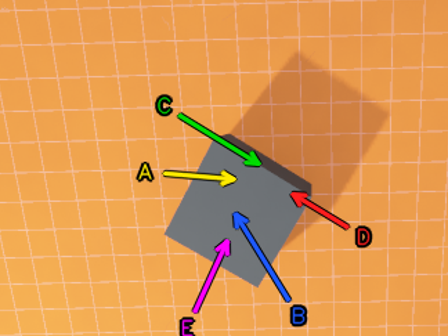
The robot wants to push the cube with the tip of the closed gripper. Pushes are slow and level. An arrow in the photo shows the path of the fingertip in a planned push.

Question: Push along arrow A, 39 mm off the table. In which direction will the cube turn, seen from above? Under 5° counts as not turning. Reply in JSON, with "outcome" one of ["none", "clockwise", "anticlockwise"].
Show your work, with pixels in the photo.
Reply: The push goes from [165, 173] to [233, 179].
In the photo, it goes mostly right.
The center of mass is at [243, 207]. Projected to the push's height, it's at [240, 211].
The push's line passes above the center of mass.
Pushing right, above the center of mass, turns it clockwise.
Answer: {"outcome": "clockwise"}
